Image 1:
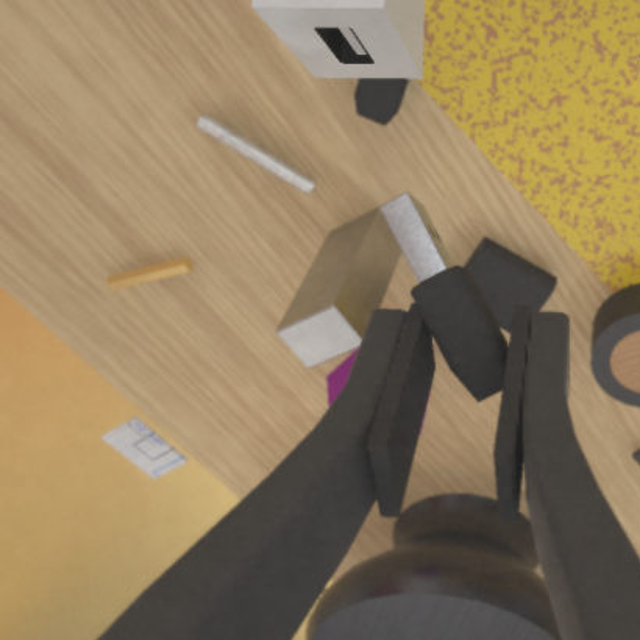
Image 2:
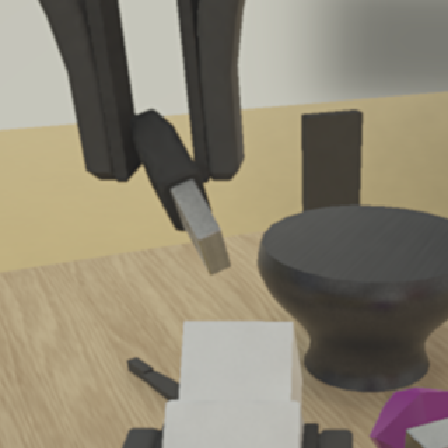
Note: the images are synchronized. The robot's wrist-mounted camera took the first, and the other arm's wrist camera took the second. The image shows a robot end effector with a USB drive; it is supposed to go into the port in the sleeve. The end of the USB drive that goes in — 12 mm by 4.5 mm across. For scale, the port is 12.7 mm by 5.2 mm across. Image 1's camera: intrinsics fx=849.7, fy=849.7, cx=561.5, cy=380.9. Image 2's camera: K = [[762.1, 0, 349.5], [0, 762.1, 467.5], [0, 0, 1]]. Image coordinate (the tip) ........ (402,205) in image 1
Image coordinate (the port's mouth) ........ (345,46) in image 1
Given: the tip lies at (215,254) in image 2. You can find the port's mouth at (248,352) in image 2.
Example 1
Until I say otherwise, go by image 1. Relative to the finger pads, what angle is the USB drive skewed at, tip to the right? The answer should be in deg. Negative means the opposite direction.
-28
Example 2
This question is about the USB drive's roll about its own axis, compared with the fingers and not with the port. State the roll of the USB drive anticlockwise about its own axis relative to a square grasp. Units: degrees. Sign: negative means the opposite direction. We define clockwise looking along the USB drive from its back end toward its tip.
-1
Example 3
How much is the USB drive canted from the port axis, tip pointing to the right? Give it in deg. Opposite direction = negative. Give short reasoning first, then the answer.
Tip at (402,205)
30 mm back along its center line: (498,391)
If it were straight, that would be at (397,414)
The difference has a component of 98.8 px to the right
At about 6.98 px/mm, that's 98.8 / 6.98 = 14.2 mm
Its back end leans asin(14.2 / 30) = 28° that way, so its tip points to the left
=> -28
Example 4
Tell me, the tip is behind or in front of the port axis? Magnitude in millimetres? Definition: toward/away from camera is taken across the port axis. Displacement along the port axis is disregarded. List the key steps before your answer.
Image 1: tip at (402,205), port at (345,46)
Image 2: tip at (215,254), port at (248,352)
Let g be the gap along the axis, d the offset away from image 1's camera, and s the offset to the right in image 1
s ≈ 8.3 mm
In image 1 it looks 20.4 mm out along the axis: 0.93 g + 0.36 d - 0.01 s = 20.4
In image 2 it looks 17.2 mm out along the axis: 0.92 g - 0.35 d - 0.15 s = 17.2
Solving: g = 21.0 mm, d = 2.6 mm
=> 2.6 mm behind
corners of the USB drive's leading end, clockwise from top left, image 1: (378,206), (407,190), (424,205), (397,219)
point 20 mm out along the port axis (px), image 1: (342,190)
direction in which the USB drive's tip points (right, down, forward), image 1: [-0.46, -0.89, -0.03]
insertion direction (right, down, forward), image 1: [0.02, -1.00, 0.01]
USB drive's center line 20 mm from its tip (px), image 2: (170,172)
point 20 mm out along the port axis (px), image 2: (252,245)
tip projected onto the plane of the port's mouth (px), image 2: (209,362)
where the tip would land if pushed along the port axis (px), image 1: (405,59)
